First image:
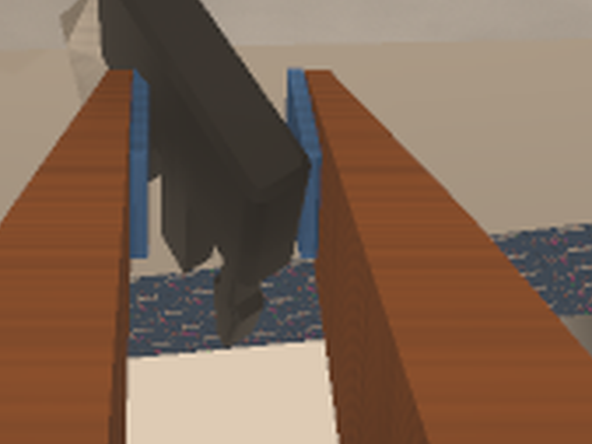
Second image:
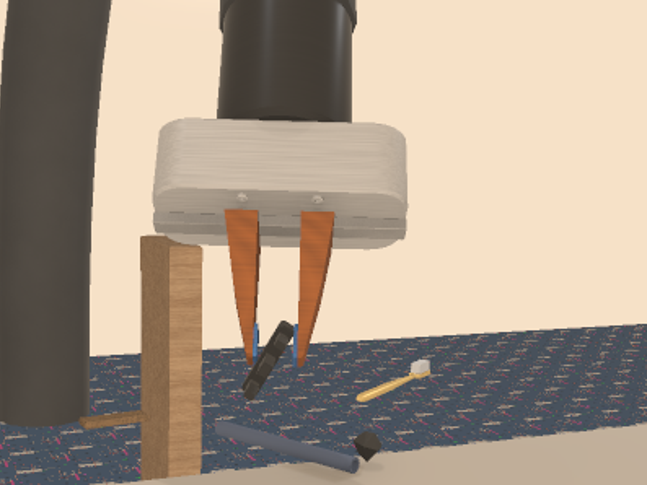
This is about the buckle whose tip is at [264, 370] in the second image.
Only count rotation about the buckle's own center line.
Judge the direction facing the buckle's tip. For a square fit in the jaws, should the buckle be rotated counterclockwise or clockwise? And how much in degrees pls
30° counterclockwise

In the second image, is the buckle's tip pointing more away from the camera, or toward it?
toward

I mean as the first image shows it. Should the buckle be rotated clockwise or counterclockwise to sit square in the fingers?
clockwise

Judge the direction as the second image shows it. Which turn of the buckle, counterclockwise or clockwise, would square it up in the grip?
counterclockwise
